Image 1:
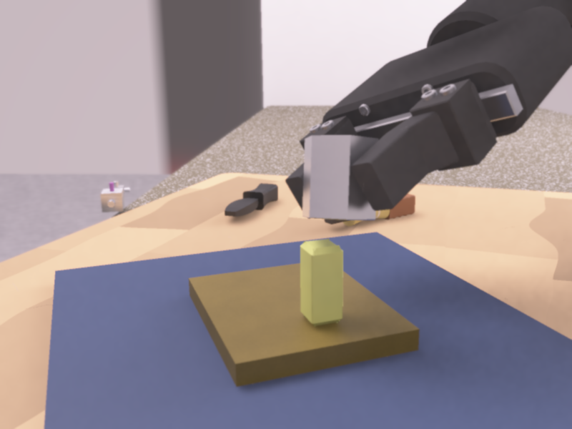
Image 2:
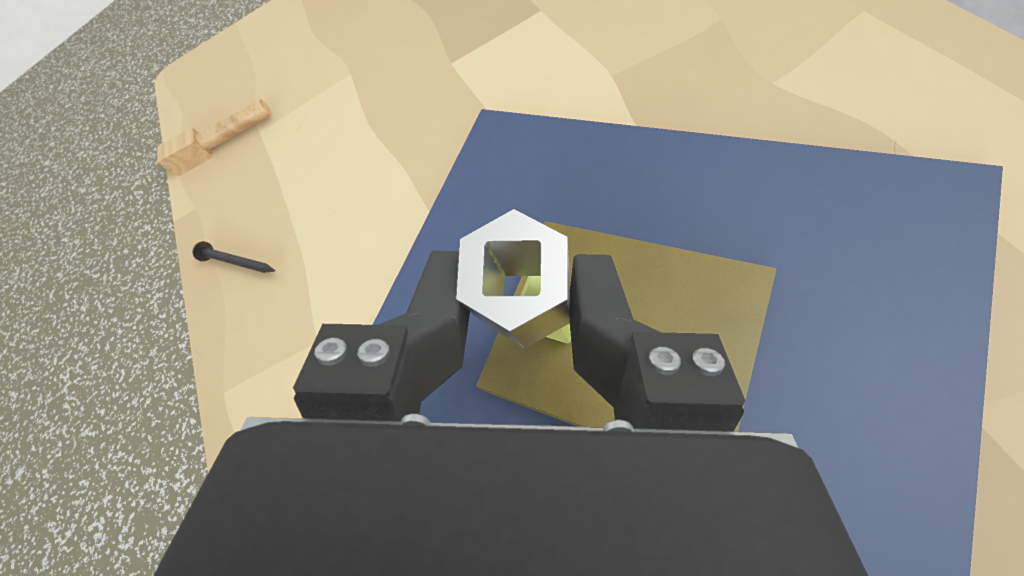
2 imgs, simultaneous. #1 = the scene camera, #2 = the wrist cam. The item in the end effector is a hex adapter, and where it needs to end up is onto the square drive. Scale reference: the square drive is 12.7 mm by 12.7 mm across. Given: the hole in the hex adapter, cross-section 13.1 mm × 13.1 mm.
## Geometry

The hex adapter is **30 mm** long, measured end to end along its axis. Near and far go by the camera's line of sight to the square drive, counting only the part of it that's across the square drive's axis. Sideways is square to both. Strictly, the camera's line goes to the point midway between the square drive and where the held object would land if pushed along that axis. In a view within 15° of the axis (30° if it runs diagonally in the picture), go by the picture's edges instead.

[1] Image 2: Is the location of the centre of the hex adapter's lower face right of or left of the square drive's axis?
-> left

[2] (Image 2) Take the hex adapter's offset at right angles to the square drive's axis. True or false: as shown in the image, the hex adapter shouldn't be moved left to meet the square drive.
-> True

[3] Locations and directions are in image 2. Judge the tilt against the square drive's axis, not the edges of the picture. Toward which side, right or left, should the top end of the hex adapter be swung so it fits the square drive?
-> left

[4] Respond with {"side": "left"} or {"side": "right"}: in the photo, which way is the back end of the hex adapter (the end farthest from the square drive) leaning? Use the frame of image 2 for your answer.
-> {"side": "right"}

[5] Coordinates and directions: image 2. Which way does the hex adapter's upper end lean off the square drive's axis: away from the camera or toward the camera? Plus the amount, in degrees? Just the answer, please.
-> 13° toward

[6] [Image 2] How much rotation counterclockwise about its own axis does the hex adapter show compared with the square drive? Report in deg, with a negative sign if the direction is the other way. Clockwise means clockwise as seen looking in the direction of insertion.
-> 19

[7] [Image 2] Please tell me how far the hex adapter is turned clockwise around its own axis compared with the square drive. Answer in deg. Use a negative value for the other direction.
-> -19

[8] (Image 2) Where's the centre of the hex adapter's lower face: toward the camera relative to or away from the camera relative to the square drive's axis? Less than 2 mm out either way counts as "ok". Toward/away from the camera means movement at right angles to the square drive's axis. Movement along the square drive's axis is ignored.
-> toward

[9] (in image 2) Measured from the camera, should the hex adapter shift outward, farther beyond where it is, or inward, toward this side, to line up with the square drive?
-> Outward
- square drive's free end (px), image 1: (321, 243)
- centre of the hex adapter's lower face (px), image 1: (338, 218)
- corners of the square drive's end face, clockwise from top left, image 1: (303, 241), (328, 238), (340, 245), (313, 249)
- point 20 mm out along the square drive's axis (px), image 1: (321, 190)
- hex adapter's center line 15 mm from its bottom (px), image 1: (339, 177)
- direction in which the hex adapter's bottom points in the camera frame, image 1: [-0.03, 1.00, 0.03]
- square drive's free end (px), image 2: (540, 289)
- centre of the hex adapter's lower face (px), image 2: (526, 298)
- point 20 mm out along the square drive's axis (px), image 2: (524, 259)
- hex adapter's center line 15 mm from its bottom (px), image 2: (519, 284)
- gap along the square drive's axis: 8.9 mm
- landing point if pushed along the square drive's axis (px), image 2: (533, 310)
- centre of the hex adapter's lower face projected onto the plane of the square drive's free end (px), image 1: (337, 241)
